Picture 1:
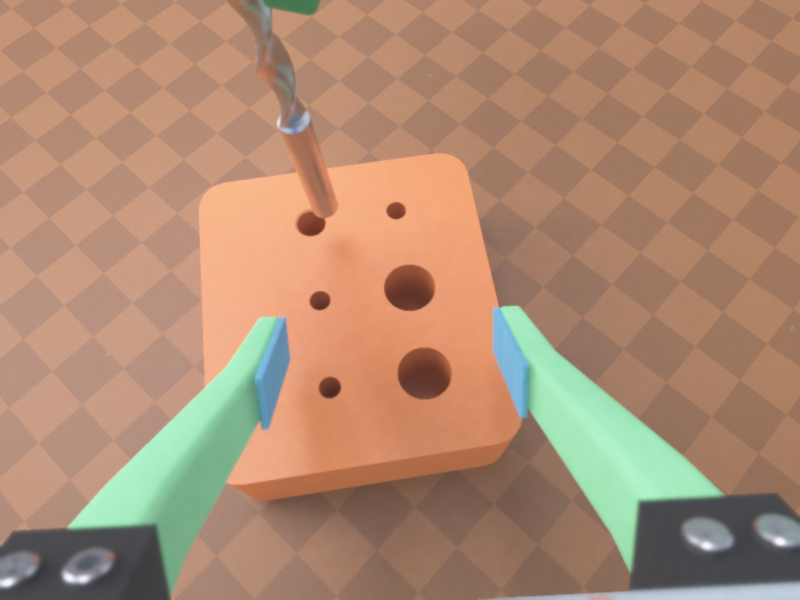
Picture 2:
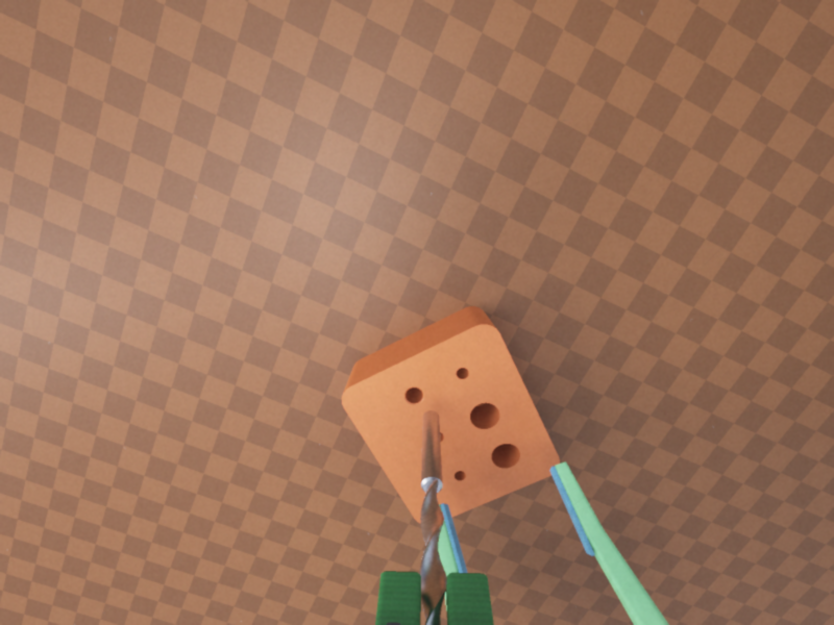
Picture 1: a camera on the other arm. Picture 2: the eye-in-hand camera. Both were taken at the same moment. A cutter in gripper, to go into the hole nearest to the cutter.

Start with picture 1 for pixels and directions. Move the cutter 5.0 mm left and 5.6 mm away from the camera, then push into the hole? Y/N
No. Swing the cutter's back end 4° right, pivoting on its leading end. Then make that move, and guide it straight in.
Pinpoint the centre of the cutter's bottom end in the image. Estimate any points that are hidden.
(325, 207)
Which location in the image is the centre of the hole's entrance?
(311, 222)
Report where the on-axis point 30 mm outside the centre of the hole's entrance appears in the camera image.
(294, 162)
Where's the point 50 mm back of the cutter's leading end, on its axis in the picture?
(280, 86)
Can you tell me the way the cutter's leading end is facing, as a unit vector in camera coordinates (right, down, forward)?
[0.07, 0.36, 0.93]
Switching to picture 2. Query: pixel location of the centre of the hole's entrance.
(414, 396)
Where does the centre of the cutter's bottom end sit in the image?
(431, 416)
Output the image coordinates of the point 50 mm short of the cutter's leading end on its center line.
(432, 513)
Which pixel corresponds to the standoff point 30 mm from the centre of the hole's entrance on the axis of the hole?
(414, 433)
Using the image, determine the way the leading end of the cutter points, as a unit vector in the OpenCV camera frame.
[0.03, -0.32, 0.95]
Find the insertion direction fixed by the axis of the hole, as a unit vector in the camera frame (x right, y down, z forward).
[-0.01, -0.26, 0.96]
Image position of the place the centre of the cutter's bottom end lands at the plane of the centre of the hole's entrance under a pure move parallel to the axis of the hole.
(429, 399)
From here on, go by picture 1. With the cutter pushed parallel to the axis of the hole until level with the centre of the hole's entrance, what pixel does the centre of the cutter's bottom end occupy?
(331, 234)
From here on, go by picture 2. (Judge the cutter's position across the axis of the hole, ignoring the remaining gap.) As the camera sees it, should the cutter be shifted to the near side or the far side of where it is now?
the near side
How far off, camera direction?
2.2 mm too far from the camera.
